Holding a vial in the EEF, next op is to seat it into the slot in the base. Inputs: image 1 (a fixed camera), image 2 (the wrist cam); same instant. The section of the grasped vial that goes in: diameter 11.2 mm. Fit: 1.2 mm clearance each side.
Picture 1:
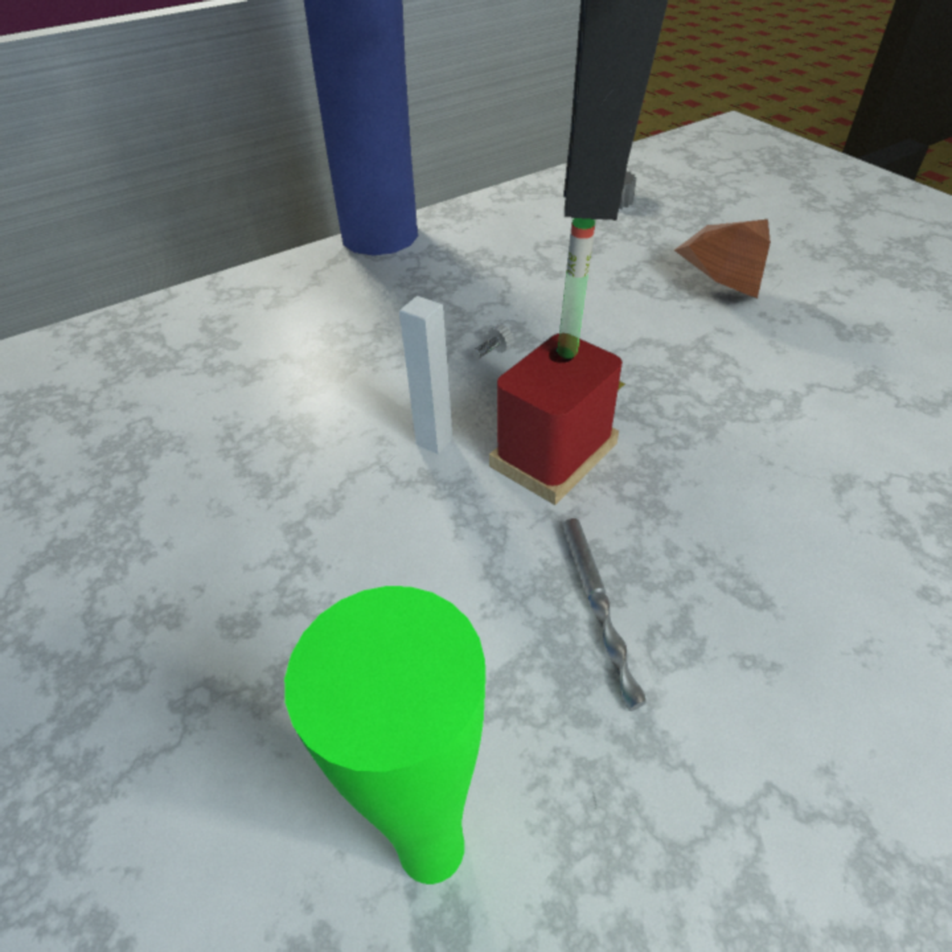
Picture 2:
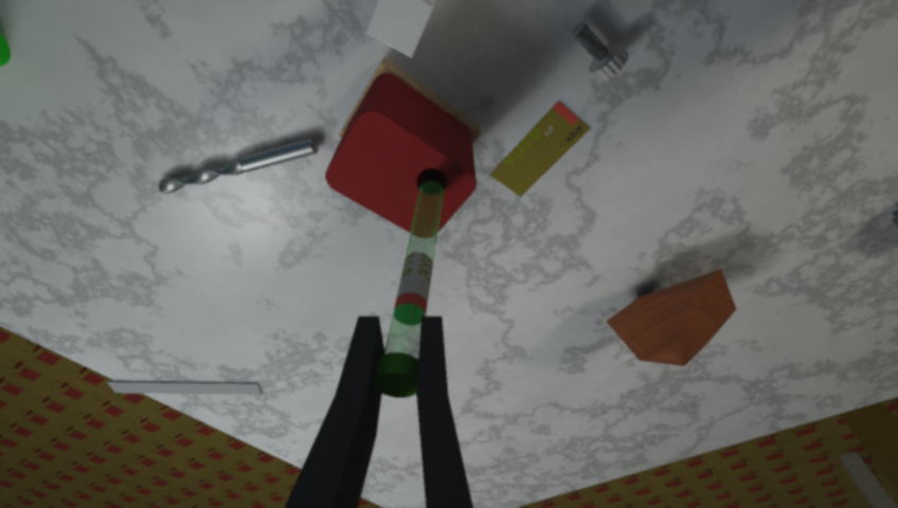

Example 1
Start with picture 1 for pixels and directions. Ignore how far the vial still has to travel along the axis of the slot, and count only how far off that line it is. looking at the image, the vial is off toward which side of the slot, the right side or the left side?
the right side
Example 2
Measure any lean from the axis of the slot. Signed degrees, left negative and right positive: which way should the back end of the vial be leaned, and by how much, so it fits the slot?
-2°
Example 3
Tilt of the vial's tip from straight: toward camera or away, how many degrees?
Away, 4°
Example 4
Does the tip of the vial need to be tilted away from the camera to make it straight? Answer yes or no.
no
